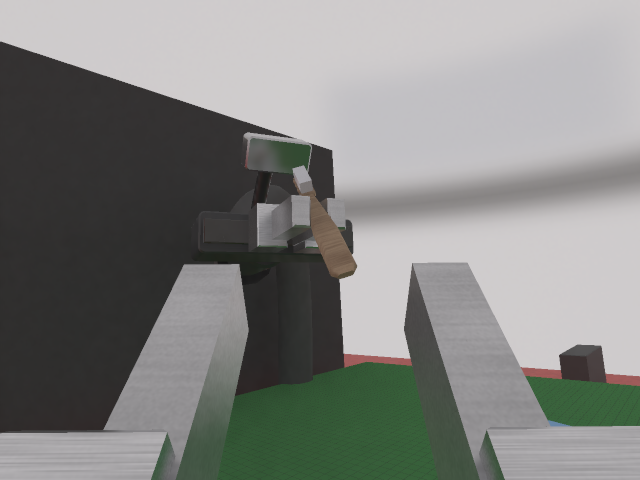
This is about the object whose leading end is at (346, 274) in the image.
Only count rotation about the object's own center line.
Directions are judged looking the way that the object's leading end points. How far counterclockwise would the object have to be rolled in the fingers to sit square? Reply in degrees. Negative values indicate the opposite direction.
24

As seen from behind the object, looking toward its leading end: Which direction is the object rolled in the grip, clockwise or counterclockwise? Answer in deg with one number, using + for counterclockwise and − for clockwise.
-24
